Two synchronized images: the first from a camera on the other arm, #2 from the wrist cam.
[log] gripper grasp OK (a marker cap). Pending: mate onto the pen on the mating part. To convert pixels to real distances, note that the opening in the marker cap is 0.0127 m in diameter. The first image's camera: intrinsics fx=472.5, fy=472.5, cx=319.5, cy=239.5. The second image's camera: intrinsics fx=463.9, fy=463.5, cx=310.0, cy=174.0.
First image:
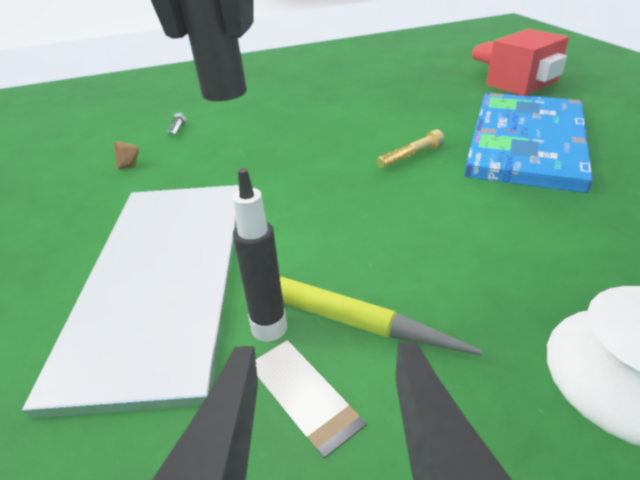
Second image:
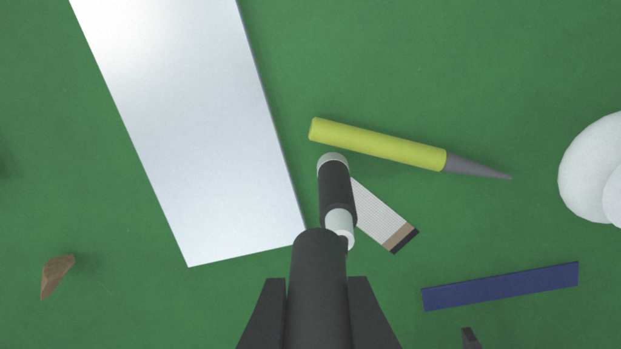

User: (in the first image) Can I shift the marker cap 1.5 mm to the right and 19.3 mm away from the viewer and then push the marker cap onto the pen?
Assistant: Not yet. That move goes the wrong way. Move the marker cap 1.5 mm to the right and 19.3 mm toward the viewer. Then push it straight on.
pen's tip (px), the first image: (242, 170)
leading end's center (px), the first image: (224, 93)
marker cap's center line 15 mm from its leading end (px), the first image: (215, 48)
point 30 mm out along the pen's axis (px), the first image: (227, 83)
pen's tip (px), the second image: (342, 257)
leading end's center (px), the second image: (318, 249)
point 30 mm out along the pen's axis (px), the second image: (349, 316)
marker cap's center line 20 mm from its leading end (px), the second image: (317, 292)
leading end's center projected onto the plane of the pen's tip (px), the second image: (317, 215)
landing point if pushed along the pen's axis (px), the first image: (234, 146)
